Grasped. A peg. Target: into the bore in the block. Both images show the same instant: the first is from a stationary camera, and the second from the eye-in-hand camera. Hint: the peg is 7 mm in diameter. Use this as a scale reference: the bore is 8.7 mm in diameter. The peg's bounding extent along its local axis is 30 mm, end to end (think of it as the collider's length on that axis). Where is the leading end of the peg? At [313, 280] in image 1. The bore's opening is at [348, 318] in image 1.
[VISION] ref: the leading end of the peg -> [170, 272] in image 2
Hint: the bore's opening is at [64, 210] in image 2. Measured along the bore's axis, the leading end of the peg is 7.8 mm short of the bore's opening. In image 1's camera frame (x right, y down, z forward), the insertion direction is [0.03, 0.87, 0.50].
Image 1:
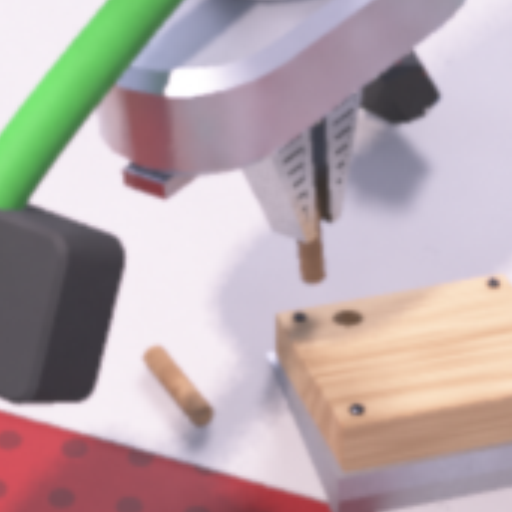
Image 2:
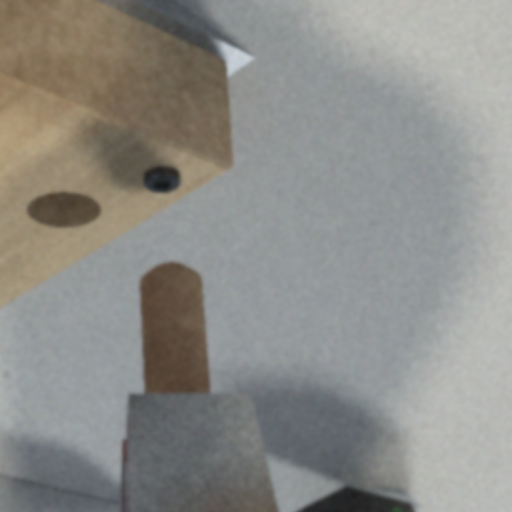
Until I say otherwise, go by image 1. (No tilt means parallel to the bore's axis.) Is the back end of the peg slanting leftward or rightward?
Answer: It slants leftward.
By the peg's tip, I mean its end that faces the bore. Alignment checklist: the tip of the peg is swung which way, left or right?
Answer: right
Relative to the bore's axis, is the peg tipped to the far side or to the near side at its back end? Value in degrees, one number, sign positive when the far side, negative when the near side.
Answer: -5
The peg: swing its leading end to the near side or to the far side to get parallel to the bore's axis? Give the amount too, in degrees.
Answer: 5 degrees to the near side
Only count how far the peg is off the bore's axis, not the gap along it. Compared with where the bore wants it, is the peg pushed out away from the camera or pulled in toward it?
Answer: Pushed out
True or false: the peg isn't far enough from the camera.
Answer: False
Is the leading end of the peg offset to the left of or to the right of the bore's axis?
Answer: Left
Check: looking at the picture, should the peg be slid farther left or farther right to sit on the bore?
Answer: Farther right
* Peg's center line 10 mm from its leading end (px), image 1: [310, 250]
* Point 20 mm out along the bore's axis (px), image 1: [347, 254]
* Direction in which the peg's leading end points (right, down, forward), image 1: [0.11, 0.82, 0.56]
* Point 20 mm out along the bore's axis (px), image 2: [62, 373]
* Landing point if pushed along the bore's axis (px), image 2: [168, 212]
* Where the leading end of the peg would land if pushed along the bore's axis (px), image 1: [314, 304]
